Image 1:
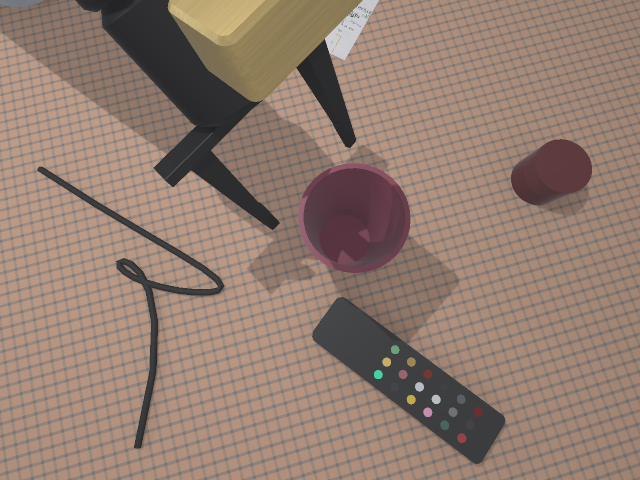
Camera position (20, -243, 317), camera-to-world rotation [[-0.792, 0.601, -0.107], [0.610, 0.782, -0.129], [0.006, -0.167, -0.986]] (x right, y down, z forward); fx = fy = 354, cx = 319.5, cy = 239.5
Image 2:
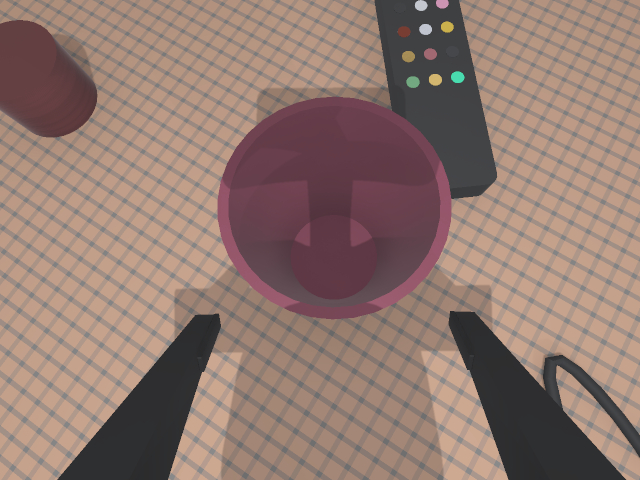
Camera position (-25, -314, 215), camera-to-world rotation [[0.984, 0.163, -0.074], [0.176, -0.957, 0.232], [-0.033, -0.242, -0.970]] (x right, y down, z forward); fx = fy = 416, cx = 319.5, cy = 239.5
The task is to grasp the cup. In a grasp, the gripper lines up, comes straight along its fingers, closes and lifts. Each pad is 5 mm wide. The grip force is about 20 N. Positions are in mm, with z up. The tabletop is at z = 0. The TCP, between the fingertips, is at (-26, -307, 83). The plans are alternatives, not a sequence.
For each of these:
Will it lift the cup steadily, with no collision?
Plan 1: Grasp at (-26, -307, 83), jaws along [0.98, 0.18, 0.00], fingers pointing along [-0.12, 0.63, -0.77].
No.
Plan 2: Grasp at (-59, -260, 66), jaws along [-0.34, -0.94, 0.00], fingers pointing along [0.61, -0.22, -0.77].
No.
